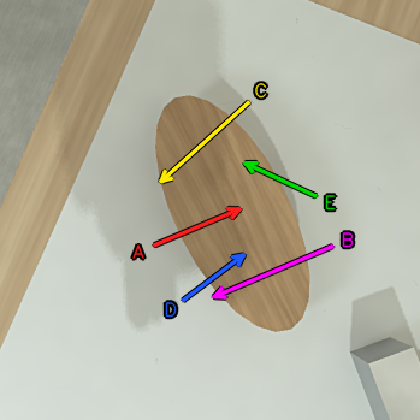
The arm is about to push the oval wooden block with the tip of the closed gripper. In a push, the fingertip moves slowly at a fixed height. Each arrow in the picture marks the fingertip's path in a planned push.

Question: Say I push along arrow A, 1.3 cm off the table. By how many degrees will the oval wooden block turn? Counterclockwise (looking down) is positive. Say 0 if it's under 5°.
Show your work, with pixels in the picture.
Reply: The push goes from [154, 245] to [239, 209].
In the picture, it goes mostly right.
The center of mass is at [230, 213].
The push's line passes through the center of mass.
Pushing right, through the center of mass, slides it with almost no turn.
Answer: 0
